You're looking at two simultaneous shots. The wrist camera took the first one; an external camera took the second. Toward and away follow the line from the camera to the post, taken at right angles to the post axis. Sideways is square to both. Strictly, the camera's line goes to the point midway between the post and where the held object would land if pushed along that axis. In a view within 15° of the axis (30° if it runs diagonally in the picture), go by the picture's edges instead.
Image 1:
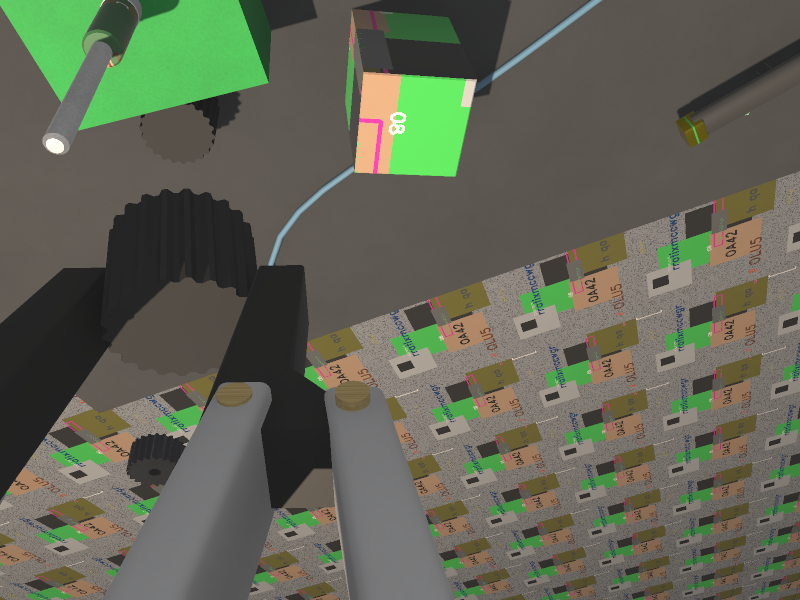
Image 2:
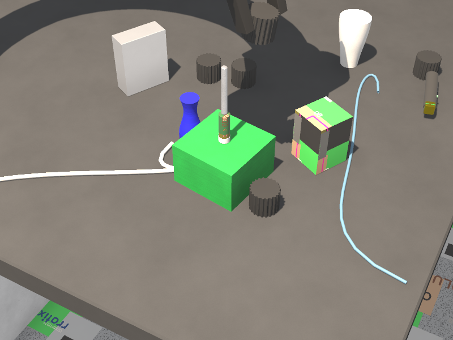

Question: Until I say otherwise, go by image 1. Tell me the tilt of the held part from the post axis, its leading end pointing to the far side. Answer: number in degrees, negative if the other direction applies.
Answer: -2
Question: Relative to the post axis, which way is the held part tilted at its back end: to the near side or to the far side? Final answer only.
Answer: far side
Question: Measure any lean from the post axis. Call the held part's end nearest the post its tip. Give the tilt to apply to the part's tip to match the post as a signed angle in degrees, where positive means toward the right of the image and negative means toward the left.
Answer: +8°
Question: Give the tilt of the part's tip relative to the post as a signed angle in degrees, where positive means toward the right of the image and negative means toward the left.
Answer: -8°
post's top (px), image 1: [55, 146]
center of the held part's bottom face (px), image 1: [183, 242]
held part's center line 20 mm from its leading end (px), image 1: [184, 315]
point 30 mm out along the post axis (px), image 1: [13, 230]
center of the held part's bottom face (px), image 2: [257, 35]
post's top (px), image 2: [224, 66]
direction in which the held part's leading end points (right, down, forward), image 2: [-0.14, 0.73, 0.67]
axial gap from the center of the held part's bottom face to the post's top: 24 mm
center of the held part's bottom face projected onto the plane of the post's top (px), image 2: [256, 59]
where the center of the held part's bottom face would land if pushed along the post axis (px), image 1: [195, 178]
